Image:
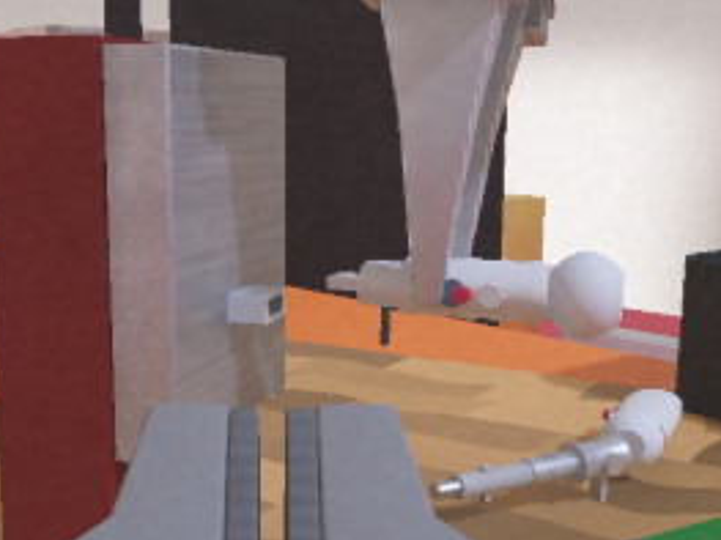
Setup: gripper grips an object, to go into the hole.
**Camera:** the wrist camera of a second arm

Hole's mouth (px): (275, 305)
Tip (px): (332, 280)
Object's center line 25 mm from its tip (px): (432, 286)
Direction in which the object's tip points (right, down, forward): [-0.94, -0.07, 0.35]
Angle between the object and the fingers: 90 deg
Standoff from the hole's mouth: 14.5 mm
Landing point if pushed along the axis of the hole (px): (276, 277)
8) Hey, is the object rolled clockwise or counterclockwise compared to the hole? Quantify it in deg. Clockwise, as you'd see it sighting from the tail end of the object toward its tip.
Can't tell exactly from this view: probably between 11 deg clockwise and 21 deg counterclockwise. I'd look again from closer, or from another side.
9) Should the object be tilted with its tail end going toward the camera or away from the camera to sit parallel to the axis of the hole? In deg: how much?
0 deg
